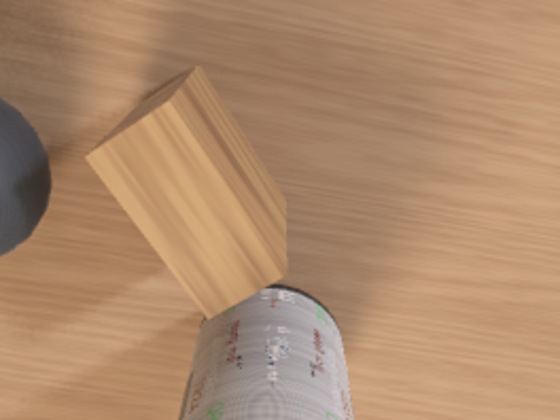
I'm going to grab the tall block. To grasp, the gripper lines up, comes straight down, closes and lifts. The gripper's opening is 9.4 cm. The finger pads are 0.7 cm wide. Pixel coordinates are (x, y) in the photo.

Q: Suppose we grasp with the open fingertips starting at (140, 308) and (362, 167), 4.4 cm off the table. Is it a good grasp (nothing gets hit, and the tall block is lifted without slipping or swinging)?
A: Yes
